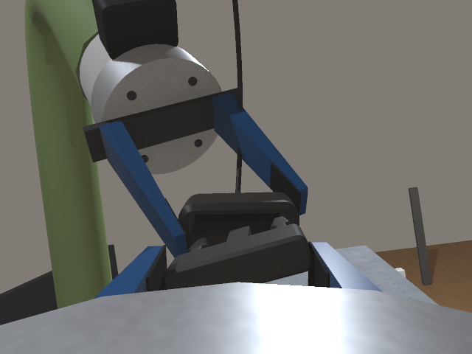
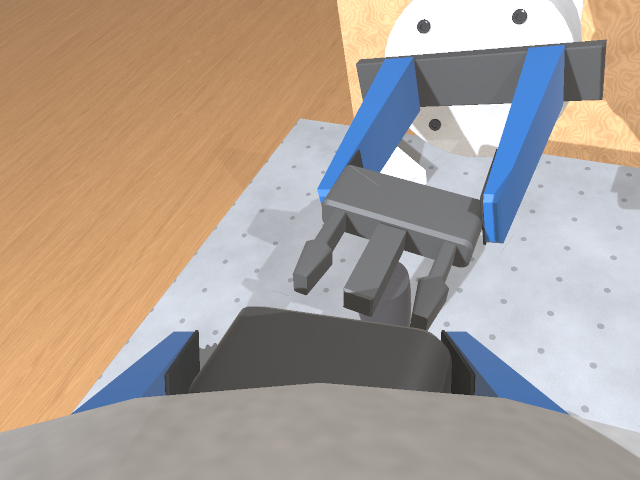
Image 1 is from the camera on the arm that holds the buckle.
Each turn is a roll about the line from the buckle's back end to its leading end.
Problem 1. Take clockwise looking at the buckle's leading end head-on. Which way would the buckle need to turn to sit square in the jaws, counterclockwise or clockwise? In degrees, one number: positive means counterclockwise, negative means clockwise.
15.0
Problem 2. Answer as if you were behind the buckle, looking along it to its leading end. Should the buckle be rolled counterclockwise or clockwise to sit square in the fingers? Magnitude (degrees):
clockwise, 15.0°
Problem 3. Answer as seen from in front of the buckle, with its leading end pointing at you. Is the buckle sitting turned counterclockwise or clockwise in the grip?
clockwise
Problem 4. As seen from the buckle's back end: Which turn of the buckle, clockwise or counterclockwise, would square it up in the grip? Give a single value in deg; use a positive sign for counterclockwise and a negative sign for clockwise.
-15.0
